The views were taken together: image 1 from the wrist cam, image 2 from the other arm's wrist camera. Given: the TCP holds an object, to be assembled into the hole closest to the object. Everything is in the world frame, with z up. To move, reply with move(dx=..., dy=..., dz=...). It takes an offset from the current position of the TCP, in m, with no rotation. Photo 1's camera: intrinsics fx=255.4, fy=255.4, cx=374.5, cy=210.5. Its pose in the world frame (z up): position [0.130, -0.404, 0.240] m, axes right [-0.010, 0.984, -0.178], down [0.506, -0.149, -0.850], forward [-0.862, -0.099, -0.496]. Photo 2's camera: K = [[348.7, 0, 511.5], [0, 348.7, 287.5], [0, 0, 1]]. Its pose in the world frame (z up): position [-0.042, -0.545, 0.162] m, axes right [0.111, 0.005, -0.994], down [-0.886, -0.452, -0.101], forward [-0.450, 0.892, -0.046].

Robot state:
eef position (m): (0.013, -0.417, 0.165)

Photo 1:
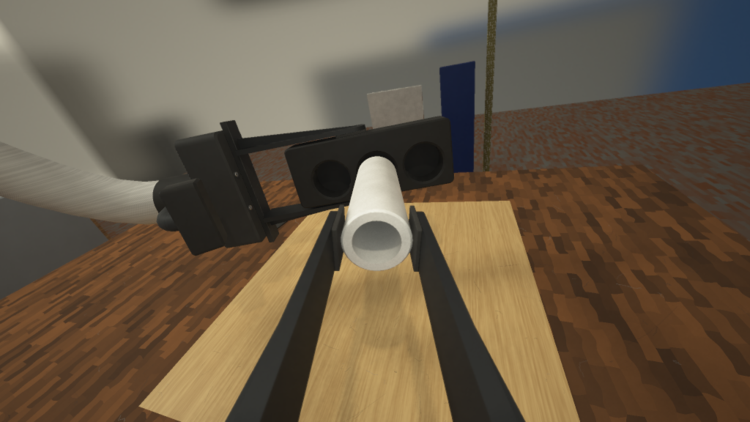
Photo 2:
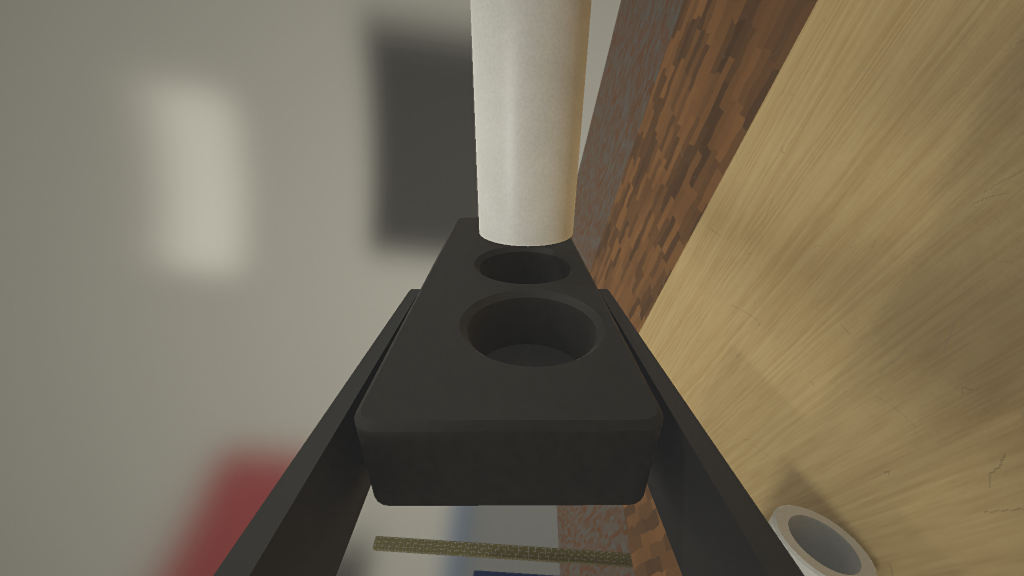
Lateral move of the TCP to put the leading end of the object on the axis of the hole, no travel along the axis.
move(dx=0.000, dy=0.000, dz=0.000)
